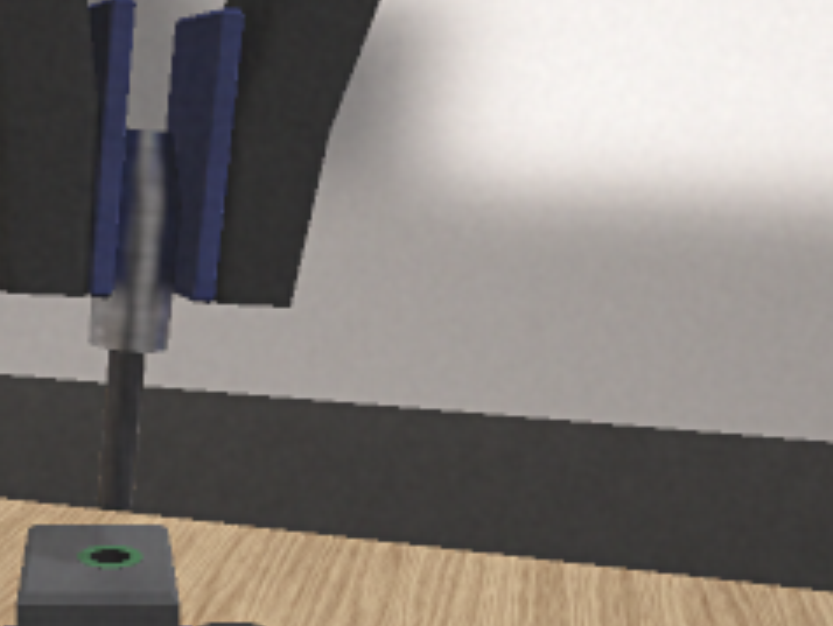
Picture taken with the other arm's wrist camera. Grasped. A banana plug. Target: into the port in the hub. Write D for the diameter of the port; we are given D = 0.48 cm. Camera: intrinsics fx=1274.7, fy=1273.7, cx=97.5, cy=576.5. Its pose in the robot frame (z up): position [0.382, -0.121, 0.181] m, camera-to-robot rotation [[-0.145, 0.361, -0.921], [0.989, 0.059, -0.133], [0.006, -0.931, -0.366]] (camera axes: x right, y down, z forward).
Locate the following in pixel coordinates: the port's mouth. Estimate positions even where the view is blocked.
x=110, y=556
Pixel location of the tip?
x=114, y=507
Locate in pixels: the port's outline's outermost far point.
x=110, y=549
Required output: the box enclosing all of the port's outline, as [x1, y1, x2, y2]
[89, 549, 130, 563]
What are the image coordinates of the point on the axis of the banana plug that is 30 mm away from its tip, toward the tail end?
x=137, y=229
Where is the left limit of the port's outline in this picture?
x=89, y=556
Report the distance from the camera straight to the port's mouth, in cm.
14.6 cm
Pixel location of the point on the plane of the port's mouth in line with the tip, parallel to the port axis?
x=113, y=562
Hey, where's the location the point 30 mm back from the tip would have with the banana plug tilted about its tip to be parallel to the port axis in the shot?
x=115, y=230
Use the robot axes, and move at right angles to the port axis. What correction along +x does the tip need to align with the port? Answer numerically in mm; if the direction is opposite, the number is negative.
-1.8
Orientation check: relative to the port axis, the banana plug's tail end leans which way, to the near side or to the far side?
far side
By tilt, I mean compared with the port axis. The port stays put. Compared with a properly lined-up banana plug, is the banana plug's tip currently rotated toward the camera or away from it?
The tip is rotated 2.7° toward the camera.
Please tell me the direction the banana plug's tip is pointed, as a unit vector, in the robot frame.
[0.06, -0.06, -1.00]
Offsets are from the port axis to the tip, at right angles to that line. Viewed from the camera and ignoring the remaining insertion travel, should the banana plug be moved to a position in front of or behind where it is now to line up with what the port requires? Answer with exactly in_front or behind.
behind
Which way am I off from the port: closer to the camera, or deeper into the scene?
Closer to the camera.
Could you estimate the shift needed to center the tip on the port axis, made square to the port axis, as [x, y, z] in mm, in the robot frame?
[-1.8, -0.7, 0.0]
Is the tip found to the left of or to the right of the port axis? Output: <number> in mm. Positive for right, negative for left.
0.4
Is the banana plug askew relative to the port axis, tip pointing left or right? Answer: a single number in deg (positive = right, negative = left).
-4.4
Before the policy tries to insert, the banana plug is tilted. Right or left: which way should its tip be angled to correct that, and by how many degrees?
Right, 4.4 degrees
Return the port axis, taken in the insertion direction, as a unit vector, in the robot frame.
[0.00, 0.01, -1.00]
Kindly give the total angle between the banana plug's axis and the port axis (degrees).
5.2°
